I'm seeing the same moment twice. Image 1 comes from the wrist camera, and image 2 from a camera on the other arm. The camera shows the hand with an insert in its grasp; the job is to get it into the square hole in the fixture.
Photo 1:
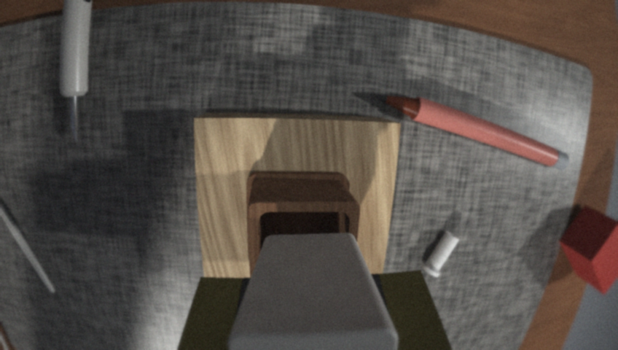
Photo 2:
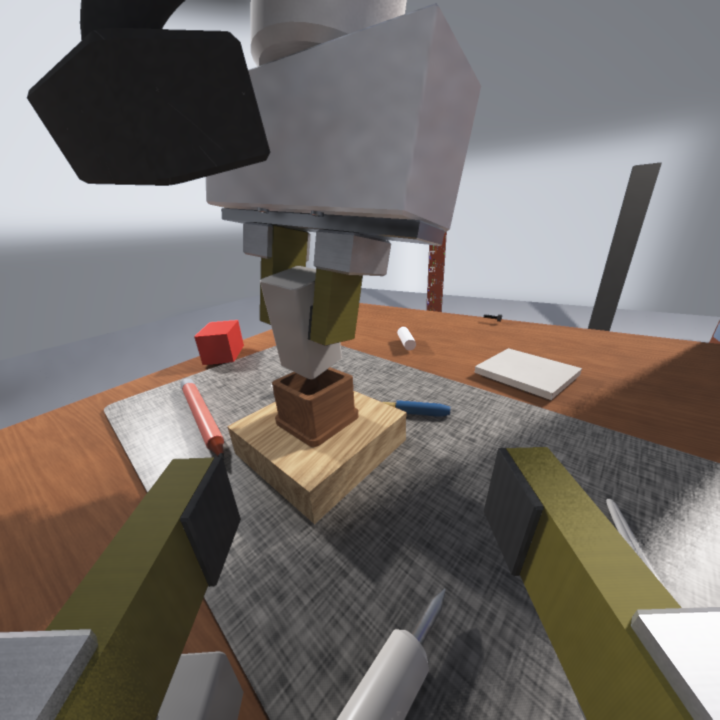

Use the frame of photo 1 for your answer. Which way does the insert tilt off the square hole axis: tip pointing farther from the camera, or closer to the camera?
farther

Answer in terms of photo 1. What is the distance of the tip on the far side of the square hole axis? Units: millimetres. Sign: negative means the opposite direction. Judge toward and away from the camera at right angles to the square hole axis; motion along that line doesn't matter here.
2.3

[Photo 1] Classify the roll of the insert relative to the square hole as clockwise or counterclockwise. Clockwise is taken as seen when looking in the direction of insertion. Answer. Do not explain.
counterclockwise

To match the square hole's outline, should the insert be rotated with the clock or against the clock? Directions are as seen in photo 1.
with

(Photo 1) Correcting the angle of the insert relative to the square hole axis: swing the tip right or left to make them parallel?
left

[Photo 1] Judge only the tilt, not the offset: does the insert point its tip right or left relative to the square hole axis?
right

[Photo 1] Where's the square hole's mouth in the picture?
[303, 253]

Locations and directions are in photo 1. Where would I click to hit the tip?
[310, 275]

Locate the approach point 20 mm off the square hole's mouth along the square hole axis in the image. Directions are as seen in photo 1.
[310, 289]

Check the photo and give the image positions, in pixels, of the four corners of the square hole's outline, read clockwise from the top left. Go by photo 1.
[258, 211], [350, 211], [343, 287], [260, 289]

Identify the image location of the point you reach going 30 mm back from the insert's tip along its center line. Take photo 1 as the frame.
[312, 334]

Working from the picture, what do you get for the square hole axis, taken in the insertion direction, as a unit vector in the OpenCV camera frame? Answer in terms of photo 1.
[-0.11, -0.27, 0.96]

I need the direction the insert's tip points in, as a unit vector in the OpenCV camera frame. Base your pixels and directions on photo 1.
[-0.01, -0.13, 0.99]

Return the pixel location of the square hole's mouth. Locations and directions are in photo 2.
[312, 378]

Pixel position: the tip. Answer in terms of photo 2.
[311, 361]

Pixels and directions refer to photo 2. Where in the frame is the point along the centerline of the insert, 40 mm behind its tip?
[299, 293]

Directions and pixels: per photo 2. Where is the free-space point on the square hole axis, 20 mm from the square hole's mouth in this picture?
[308, 345]

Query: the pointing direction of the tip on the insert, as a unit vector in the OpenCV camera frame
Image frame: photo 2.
[0.06, 0.83, 0.56]

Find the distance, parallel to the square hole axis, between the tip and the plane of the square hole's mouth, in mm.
9.6 mm

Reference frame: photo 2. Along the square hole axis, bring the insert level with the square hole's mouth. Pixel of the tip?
[313, 376]

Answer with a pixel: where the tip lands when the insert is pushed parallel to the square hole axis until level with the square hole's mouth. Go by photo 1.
[307, 258]

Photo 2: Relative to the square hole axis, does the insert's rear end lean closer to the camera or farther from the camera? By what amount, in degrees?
closer, 9°

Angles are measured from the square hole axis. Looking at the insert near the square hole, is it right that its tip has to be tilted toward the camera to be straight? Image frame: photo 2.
Yes
